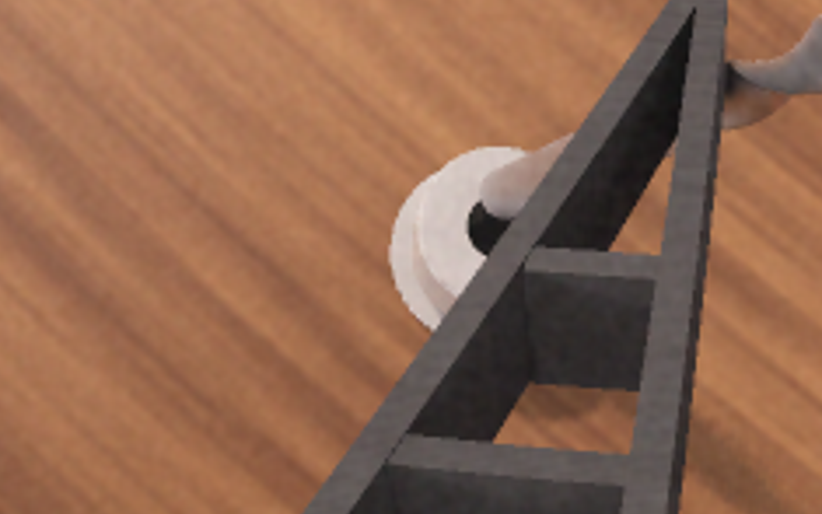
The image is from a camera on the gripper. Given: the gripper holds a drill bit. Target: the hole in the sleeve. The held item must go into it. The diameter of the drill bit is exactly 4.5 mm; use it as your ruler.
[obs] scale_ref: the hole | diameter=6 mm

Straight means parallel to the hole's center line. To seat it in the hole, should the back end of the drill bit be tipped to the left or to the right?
left

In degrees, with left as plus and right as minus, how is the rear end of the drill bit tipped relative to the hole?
-15°

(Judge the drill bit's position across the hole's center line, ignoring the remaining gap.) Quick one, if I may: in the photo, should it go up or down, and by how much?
Down, 2.7 mm

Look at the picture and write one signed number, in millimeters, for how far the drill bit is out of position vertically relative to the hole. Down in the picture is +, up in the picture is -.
-2.7 mm

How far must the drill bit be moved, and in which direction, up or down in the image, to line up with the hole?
2.7 mm down
